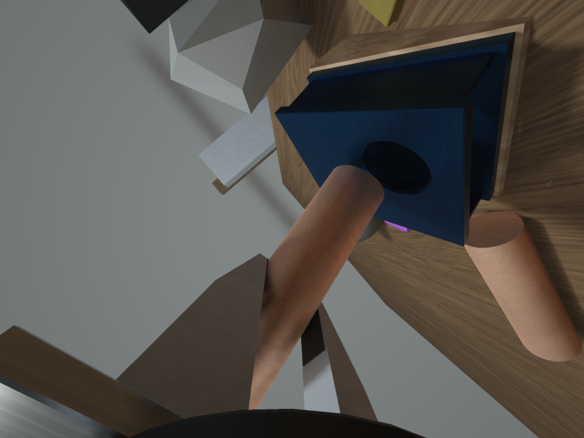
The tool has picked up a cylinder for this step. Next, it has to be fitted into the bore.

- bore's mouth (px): [392, 169]
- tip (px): [356, 186]
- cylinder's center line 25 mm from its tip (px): [333, 221]
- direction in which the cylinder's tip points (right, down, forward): [0.57, -0.77, 0.30]
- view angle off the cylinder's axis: 57°
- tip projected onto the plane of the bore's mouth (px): [364, 174]
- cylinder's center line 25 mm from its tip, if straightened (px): [330, 221]
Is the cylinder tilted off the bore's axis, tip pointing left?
yes
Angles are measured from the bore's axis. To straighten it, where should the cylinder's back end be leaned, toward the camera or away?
It should be leaned away from the camera.
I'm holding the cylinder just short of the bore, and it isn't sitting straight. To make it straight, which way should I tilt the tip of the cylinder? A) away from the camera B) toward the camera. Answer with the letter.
B
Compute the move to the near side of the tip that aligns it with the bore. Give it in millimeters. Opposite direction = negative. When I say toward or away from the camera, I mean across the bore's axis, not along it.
17
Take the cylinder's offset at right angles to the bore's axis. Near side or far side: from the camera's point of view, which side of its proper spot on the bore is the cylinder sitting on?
Far side
